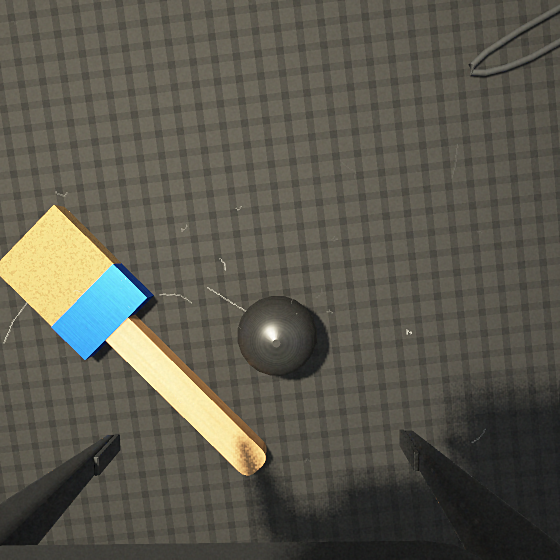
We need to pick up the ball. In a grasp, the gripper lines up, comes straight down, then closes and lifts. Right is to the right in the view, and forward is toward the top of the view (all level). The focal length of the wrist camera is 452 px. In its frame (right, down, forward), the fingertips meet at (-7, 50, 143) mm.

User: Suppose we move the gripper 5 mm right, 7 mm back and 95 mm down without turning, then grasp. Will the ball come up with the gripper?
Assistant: No.
